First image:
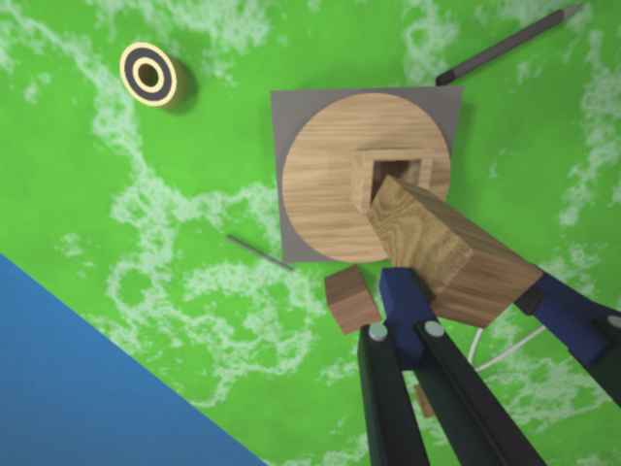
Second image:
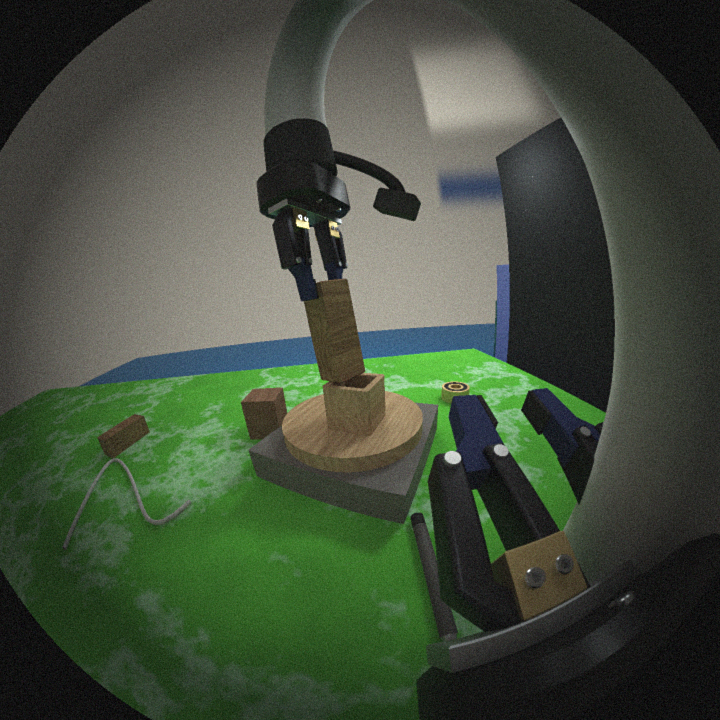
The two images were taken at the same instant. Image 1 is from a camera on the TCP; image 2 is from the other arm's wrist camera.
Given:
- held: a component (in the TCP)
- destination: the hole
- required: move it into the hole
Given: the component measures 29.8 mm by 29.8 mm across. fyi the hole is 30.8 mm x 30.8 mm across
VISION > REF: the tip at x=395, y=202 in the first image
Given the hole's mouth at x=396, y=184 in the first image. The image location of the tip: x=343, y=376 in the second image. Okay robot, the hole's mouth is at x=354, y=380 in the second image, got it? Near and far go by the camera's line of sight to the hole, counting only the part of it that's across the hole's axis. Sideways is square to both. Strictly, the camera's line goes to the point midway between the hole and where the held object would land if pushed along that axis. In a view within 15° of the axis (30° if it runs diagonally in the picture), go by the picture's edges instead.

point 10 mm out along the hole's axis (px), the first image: x=401, y=187
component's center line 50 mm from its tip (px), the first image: x=430, y=240
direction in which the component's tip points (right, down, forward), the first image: [-0.02, -0.49, 0.87]
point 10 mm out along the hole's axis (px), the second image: x=353, y=369
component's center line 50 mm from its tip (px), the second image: x=332, y=323
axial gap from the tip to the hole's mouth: 2.6 mm
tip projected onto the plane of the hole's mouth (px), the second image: x=343, y=379
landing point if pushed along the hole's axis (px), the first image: x=394, y=201
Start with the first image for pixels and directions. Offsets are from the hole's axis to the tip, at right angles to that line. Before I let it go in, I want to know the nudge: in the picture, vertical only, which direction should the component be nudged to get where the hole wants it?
Up
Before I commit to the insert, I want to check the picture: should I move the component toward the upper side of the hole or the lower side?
Move it toward the upper side in the picture.
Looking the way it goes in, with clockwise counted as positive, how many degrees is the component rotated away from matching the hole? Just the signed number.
+21
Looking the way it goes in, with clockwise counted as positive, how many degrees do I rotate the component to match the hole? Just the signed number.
-21
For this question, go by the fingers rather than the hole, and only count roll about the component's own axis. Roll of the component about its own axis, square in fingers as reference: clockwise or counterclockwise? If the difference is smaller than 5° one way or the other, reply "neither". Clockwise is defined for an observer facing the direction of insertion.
clockwise
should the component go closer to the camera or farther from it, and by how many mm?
closer to the camera, 5.4 mm
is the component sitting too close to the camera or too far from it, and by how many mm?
too far from the camera, 5.4 mm
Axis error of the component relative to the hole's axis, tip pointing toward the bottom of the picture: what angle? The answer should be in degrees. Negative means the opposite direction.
-7
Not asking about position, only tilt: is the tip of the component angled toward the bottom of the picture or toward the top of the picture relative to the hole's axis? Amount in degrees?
up, 7°
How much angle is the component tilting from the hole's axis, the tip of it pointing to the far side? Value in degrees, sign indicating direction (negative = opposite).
-4
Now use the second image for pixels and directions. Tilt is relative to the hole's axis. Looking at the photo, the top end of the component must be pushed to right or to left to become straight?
right
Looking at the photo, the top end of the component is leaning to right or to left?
left
